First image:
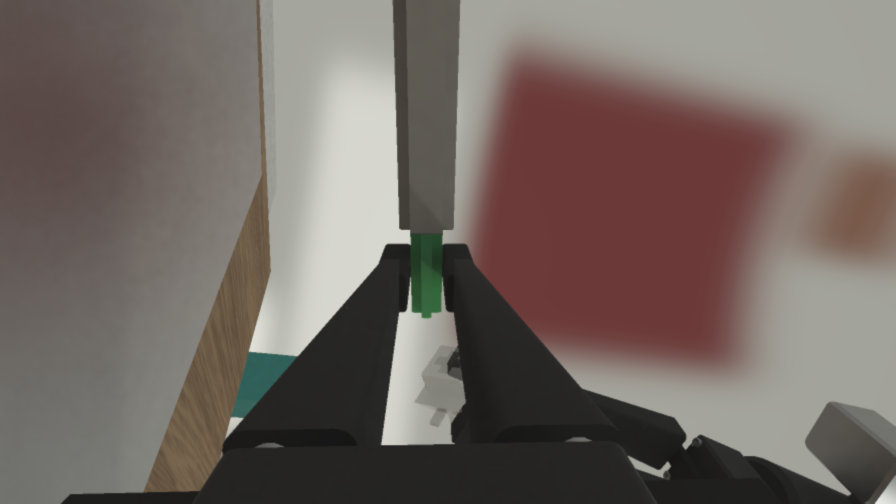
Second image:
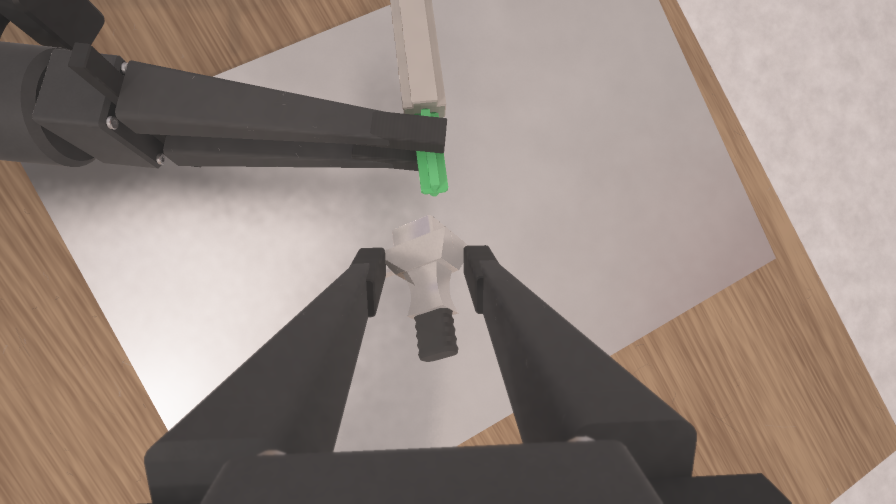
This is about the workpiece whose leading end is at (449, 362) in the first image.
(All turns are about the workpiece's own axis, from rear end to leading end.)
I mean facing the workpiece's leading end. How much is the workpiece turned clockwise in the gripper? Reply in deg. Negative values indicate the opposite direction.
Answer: 30

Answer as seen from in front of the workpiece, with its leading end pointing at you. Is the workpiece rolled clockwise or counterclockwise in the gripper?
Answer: Clockwise

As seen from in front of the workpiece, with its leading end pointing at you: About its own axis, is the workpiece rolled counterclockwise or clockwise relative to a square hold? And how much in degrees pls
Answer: 30° clockwise
